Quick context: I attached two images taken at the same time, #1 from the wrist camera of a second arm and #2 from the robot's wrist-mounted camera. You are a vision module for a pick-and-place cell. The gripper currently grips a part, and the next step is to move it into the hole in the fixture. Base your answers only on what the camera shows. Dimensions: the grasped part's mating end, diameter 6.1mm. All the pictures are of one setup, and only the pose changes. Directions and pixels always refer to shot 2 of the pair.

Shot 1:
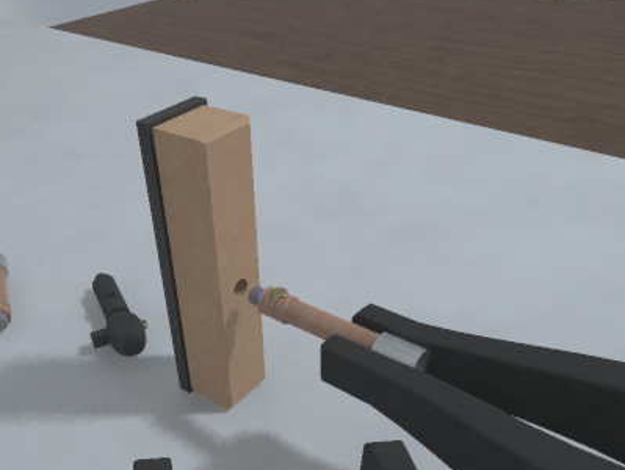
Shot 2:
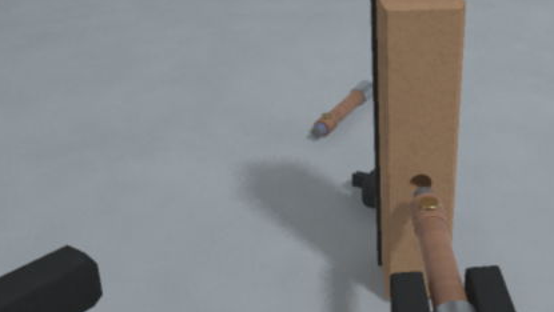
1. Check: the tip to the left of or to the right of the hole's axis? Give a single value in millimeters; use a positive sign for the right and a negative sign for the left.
0.0
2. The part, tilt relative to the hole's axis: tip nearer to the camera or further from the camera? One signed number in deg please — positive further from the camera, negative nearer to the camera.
0
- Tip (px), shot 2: [423, 194]
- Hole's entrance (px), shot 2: [420, 183]
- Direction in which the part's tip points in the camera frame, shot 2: [-0.10, -0.49, 0.87]

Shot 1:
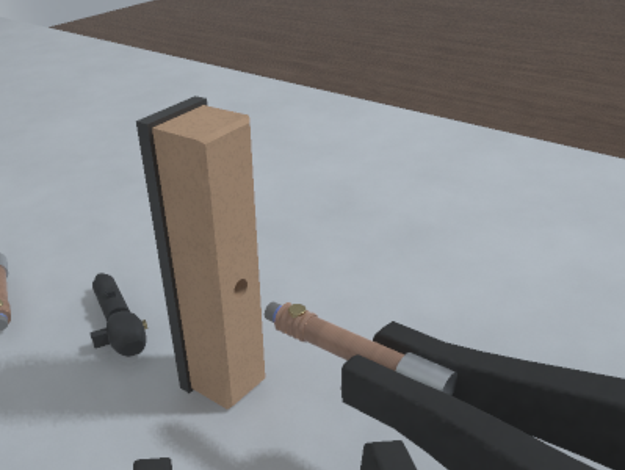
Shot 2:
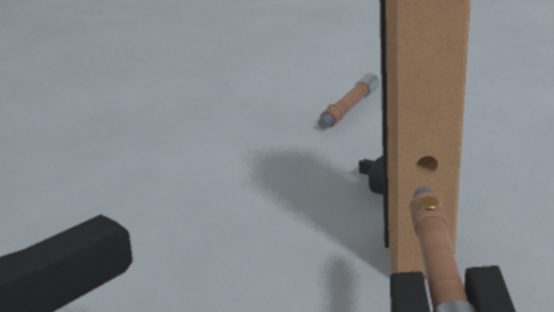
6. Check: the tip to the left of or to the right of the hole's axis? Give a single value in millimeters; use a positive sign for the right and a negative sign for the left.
-3.4
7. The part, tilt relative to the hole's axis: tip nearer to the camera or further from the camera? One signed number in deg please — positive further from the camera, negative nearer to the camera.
0
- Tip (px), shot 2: [423, 194]
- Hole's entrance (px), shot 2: [427, 165]
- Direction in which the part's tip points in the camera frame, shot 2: [-0.10, -0.49, 0.87]

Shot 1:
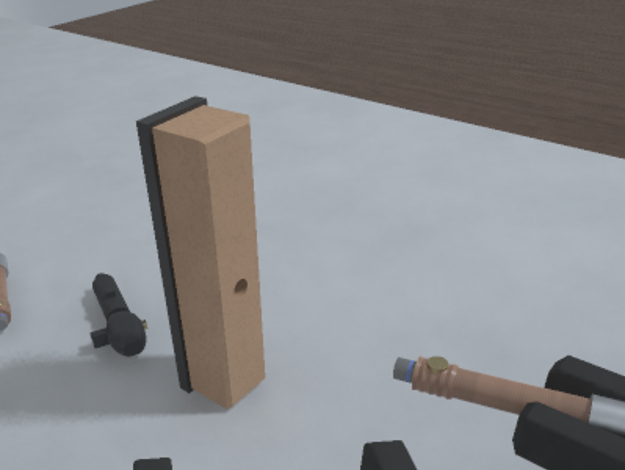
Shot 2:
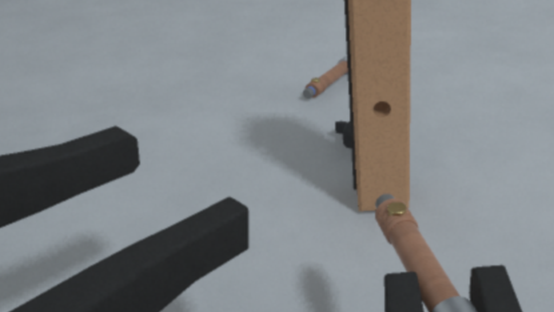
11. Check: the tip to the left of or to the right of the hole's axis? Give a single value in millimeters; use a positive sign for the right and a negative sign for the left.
-3.6
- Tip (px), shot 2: [384, 202]
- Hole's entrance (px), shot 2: [382, 109]
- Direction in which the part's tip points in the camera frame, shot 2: [-0.33, -0.43, 0.84]

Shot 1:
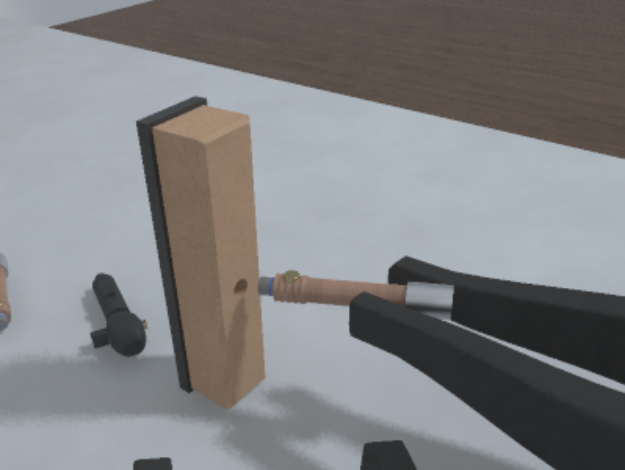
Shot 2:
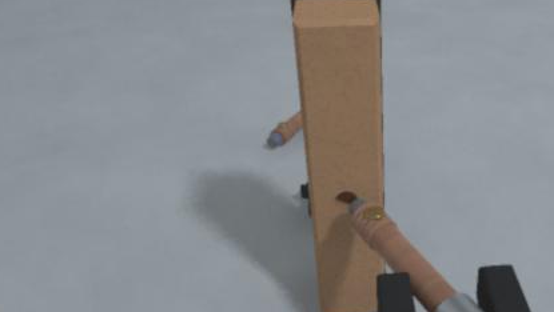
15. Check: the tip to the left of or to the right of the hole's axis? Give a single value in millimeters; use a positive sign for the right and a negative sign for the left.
3.2
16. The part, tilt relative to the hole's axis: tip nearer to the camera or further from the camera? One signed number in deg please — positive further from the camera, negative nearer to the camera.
1
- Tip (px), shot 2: [357, 207]
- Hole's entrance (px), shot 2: [346, 201]
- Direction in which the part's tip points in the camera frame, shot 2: [-0.50, -0.40, 0.76]
